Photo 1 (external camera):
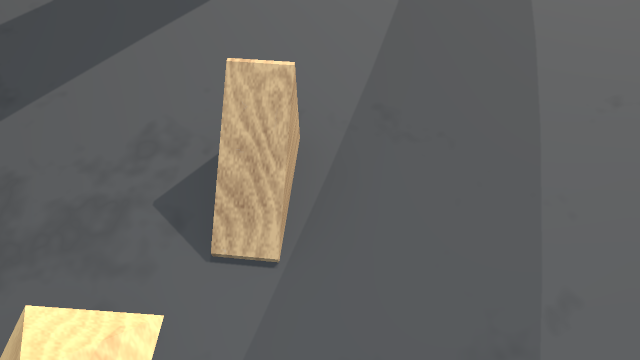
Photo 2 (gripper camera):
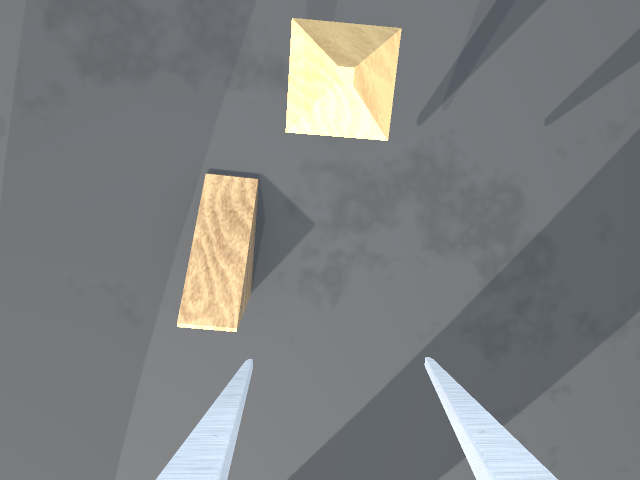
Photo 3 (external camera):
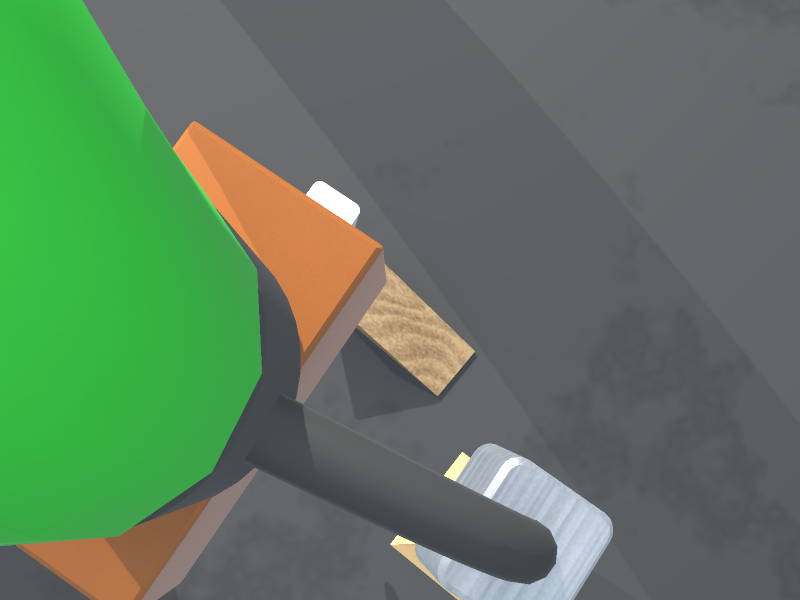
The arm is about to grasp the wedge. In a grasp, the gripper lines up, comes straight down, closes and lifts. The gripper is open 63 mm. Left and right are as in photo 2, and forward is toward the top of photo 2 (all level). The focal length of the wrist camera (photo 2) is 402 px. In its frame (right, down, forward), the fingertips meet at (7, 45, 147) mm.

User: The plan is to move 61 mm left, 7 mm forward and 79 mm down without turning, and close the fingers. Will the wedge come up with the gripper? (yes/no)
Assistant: yes

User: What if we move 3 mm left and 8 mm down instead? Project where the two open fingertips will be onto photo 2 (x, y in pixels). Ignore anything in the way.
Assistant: (248, 351) and (412, 350)

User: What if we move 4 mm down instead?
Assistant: (254, 356) and (421, 354)

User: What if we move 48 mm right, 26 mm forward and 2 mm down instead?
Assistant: (387, 294) and (562, 293)

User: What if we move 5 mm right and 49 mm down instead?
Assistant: (278, 306) and (408, 305)
